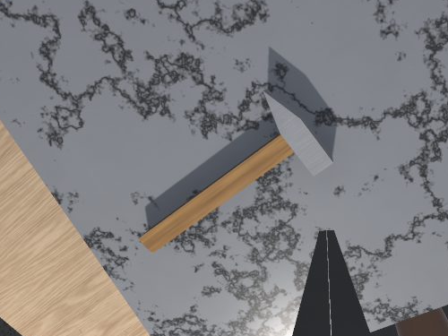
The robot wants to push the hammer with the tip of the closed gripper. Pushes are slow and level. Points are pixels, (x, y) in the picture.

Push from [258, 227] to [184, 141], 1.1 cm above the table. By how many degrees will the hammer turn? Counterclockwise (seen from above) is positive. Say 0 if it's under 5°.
-42
